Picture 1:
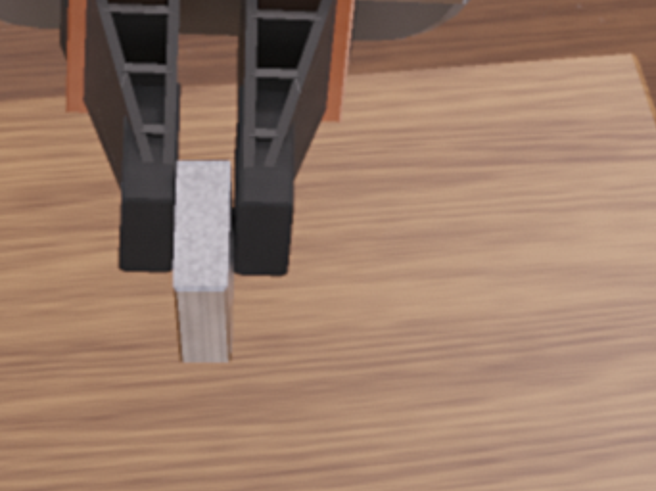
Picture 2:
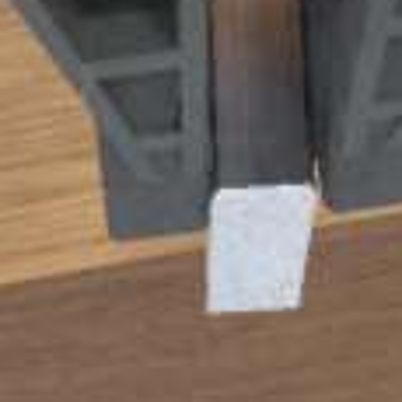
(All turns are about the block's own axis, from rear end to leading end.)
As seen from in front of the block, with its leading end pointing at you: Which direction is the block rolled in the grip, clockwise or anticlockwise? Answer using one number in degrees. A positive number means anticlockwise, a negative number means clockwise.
5
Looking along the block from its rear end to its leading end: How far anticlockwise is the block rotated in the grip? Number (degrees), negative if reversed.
-5
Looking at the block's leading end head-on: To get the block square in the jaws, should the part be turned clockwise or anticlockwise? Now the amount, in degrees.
clockwise, 5°
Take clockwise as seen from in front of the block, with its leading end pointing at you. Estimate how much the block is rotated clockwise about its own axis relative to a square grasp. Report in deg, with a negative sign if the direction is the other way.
-5
